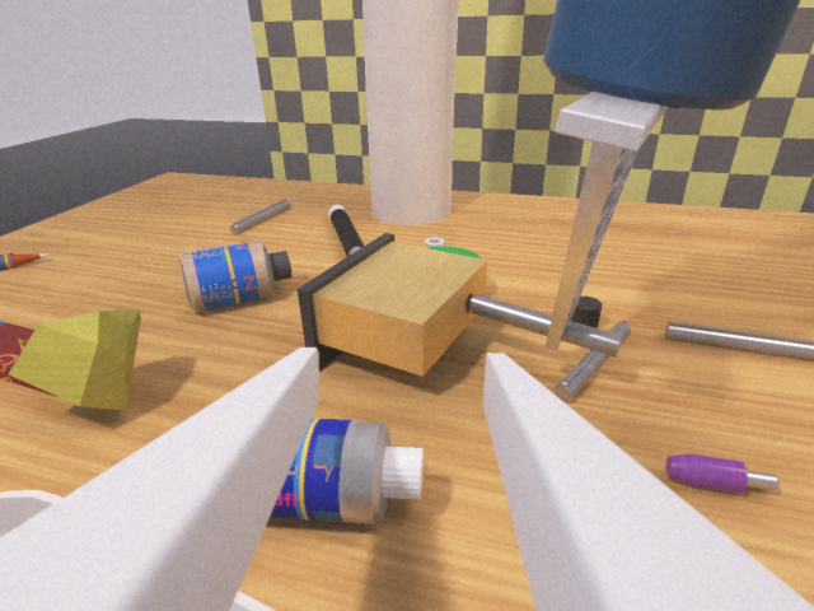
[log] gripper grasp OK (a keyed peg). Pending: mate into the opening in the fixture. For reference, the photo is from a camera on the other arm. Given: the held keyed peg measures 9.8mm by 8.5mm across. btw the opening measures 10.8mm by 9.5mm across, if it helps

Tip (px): [473, 302]
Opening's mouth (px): [469, 302]
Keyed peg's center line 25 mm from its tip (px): [522, 316]
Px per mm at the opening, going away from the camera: 0.7
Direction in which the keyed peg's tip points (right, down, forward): [-0.86, -0.27, 0.44]
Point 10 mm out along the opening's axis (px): [488, 307]
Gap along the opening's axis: 2 mm
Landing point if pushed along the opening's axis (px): [469, 301]
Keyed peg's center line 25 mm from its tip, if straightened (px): [523, 314]
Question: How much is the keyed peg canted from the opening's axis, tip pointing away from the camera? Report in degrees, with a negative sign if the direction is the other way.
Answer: 0
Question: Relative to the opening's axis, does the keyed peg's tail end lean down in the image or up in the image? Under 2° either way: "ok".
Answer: Down
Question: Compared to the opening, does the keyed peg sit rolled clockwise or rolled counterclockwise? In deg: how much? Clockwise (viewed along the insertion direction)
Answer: Hard to tell from this view: probably between 7° clockwise and 22° counterclockwise. I'd look again from closer, or from another side.
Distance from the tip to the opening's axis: 1 mm
